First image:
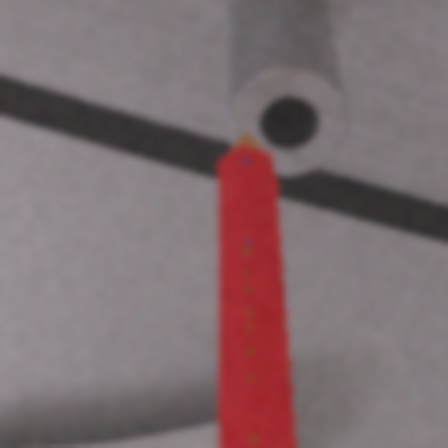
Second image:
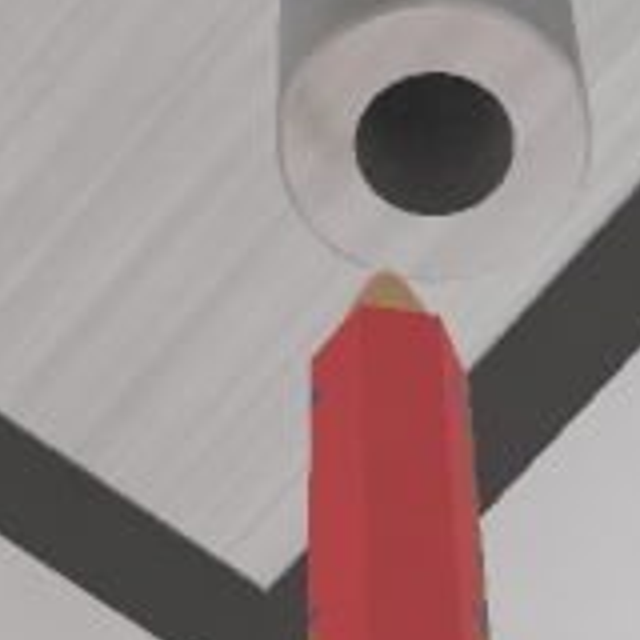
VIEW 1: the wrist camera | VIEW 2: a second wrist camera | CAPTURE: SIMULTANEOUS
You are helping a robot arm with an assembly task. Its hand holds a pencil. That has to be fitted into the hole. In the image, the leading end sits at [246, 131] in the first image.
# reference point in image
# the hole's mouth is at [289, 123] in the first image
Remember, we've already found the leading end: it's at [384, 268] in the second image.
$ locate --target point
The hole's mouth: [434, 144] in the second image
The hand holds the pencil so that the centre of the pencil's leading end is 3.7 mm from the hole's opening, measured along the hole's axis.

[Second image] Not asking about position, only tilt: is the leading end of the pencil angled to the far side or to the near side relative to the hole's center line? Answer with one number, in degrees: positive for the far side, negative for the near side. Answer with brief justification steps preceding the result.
Leading end at [384, 268]
30 mm back along its center line: [397, 569]
If it were straight, that would be at [397, 569]
The difference has a component of 0.0 px to the near side
At about 18.0 px/mm, that's 0.0 / 18.0 = 0.0 mm
Its rear end leans asin(0.0 / 30) = 0° that way
Final answer: 0

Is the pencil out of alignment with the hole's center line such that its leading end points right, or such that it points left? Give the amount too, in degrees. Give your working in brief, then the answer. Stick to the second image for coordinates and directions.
Leading end at [384, 268]
30 mm back along its center line: [397, 569]
If it were straight, that would be at [397, 569]
The difference has a component of 0.0 px right
At about 21.12 px/mm, that's 0.0 / 21.12 = 0.0 mm
Its rear end leans asin(0.0 / 30) = 0° that way
Final answer: 0°

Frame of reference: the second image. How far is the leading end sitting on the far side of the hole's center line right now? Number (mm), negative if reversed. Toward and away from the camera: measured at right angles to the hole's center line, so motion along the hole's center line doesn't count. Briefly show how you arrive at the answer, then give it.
The second image: leading end at [384, 268], hole at [434, 144]
The first image: leading end at [246, 131], hole at [289, 123]
Let g be the gap along the axis, d the offset away from the second image's camera, and s the offset to the right in the second image
s ≈ -3.2 mm
In the second image it looks 6.6 mm out along the axis: 0.44 g + 0.9 d + 0.02 s = 6.6
In the first image it looks -6.3 mm across the axis (right is positive): -0.96 d + 0.29 s = -6.3
Solving: g = 3.7 mm, d = 5.6 mm
Final answer: 5.6
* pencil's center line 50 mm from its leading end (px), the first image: [254, 345]
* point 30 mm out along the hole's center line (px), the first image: [300, 234]
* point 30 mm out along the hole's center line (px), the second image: [455, 422]
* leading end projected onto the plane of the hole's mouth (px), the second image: [383, 237]
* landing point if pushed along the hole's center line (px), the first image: [245, 119]
